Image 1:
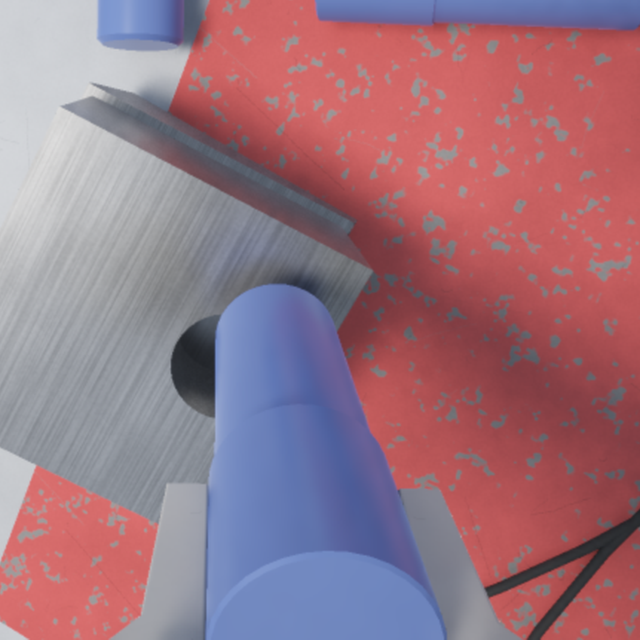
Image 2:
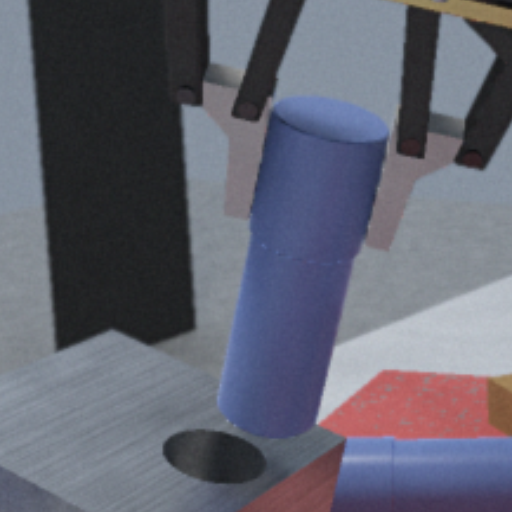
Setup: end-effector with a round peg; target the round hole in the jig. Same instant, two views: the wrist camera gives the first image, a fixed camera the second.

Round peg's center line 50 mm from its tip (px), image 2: (303, 246)
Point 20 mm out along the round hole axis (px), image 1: (227, 404)
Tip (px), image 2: (266, 412)
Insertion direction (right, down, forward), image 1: [0.02, -0.19, 0.98]
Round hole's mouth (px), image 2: (214, 455)
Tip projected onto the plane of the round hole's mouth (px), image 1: (272, 322)
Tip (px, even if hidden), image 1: (275, 336)
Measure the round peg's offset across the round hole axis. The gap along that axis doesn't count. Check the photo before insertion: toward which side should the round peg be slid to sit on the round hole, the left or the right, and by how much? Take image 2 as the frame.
The left, 11 mm
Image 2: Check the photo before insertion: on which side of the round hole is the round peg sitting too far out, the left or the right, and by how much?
The right, 11 mm
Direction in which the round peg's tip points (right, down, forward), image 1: [0.02, -0.28, 0.96]
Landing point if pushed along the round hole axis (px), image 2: (259, 443)
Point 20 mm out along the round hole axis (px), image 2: (229, 387)
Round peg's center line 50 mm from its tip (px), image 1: (296, 471)
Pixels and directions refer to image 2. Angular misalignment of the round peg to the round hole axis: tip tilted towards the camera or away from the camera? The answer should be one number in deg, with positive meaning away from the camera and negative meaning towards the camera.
5
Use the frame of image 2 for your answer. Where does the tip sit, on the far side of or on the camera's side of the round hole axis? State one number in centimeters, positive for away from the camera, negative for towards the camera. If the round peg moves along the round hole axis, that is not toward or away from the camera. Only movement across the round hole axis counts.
1.2
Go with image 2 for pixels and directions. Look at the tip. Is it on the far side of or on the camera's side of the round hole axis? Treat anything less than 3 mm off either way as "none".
Far side
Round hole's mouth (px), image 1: (226, 367)
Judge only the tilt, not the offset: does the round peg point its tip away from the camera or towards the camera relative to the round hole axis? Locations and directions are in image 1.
Towards
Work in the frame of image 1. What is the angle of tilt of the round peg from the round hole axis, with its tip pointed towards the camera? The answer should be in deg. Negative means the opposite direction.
5
